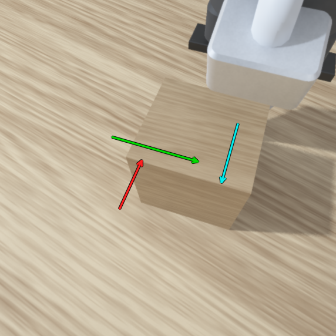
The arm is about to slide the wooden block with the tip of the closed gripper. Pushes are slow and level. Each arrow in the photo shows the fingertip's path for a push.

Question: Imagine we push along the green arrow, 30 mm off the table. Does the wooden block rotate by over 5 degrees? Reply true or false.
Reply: false
